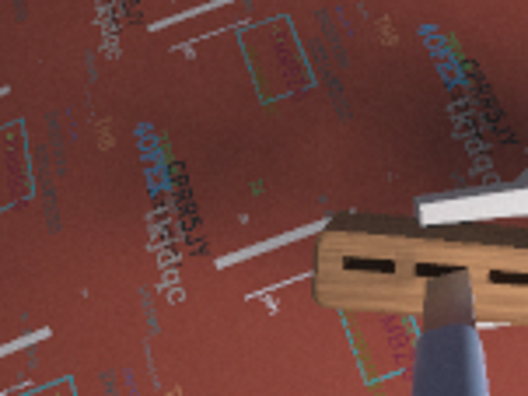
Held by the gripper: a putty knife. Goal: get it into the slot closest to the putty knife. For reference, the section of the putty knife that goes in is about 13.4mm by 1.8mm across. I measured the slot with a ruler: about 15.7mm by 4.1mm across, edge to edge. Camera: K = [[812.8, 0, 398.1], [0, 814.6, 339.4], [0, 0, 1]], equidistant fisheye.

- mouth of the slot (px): (441, 271)
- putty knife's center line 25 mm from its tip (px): (448, 302)
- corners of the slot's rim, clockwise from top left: (416, 262), (468, 267), (466, 280), (415, 275)
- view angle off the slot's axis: 12°
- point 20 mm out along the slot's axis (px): (443, 286)
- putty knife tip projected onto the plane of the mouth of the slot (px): (447, 272)
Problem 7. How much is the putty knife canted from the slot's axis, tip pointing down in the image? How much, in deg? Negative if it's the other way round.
-4
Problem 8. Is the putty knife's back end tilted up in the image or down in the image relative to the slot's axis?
down
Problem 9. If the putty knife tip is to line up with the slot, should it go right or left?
left
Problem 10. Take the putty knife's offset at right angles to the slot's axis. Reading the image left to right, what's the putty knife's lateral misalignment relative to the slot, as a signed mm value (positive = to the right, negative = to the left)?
+1.8 mm
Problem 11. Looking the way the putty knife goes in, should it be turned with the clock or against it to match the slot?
With it
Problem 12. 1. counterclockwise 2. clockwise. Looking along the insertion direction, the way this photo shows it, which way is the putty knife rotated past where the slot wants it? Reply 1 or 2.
1
